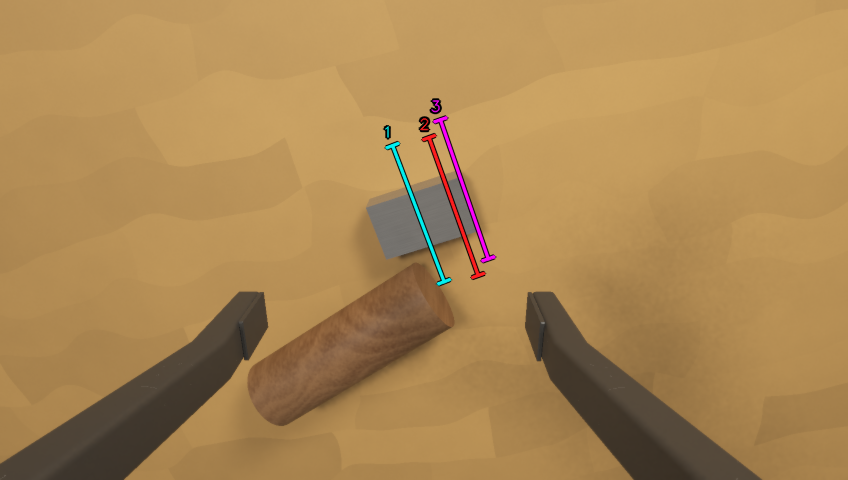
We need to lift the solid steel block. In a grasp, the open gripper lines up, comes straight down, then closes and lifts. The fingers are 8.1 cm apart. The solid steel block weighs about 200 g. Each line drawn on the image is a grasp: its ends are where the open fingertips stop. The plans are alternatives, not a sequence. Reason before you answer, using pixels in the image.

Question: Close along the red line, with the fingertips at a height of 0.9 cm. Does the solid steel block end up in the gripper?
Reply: Open fingertips: [429, 137] and [478, 275]
Way in: clear.
The fingers overlap it by 0.8 cm from their tips.
Width at the pads: 3.0 cm
Once gripped, the pads press on it head-on.
Weight: about 200 g
Center of mass: [422, 214], 1.7 cm horizontally from the middle of where it's gripped
The pads can hold that.
Answer: Yes.

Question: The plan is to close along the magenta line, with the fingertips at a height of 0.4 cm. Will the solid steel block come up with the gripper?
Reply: Open fingertips: [440, 119] and [488, 258]
Way in: clear.
The fingers overlap it by 1.2 cm from their tips.
Width at the pads: 3.0 cm
Once gripped, the pads press on it head-on.
Weight: about 200 g
Center of mass: [422, 214], 2.4 cm horizontally from the middle of where it's gripped
The pads can hold that.
Answer: Yes.
